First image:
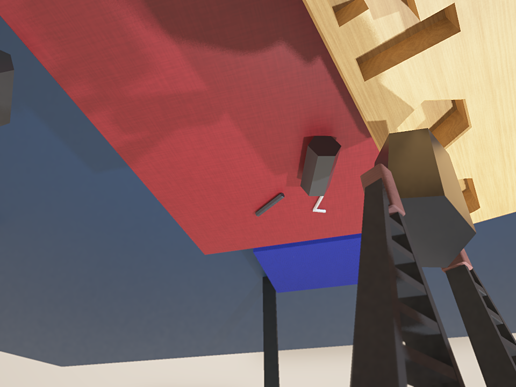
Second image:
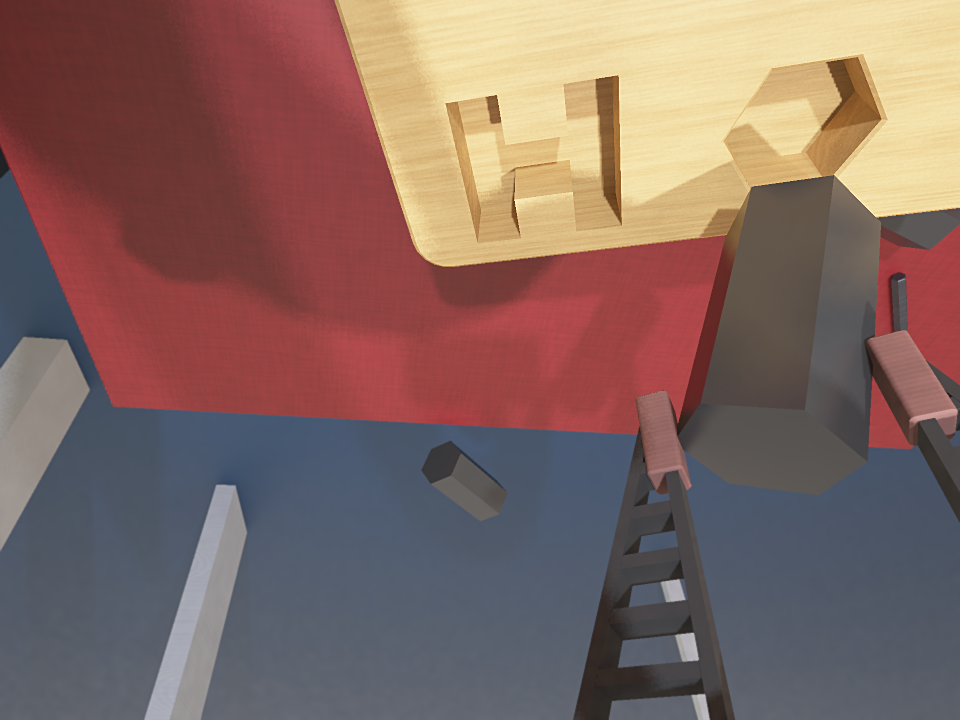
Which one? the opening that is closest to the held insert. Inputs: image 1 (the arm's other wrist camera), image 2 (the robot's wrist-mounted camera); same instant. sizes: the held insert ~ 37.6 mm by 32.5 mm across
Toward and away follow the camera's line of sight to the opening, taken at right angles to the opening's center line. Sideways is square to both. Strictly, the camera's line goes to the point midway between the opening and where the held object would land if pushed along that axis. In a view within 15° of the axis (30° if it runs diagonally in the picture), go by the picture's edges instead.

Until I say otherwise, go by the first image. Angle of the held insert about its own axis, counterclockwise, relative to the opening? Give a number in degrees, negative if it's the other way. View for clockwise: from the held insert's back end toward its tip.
16

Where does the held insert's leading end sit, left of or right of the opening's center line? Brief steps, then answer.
Tip at (410, 158), opening at (433, 128)
Gap along the axis ≈ 20.3 mm
Pushed straight in, it lands at (400, 136)
Its miss has a component of 32.8 px left
Scale that way ≈ 1.91 px/mm
Offset = 32.8 / 1.91 = 17.2 mm
Answer: Left

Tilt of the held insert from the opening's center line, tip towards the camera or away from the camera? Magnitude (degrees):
Away, 21°

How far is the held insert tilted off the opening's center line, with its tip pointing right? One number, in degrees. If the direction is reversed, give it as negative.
5
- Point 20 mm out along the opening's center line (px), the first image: (445, 149)
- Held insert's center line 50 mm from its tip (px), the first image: (414, 206)
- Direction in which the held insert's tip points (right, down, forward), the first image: [0.33, -0.50, 0.80]
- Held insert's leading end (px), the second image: (798, 230)
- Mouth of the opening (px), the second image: (802, 132)
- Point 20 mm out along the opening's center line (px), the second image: (827, 168)
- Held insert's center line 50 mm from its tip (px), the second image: (774, 376)
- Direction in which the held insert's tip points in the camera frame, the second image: [0.37, -0.78, 0.51]
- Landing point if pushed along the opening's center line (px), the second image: (776, 191)

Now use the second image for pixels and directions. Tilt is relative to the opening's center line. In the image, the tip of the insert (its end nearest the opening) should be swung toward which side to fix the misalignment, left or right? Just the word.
left

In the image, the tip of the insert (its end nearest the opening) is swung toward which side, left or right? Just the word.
right

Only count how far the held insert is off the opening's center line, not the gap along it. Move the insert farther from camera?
No

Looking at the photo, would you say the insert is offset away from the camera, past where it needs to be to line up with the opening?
Yes
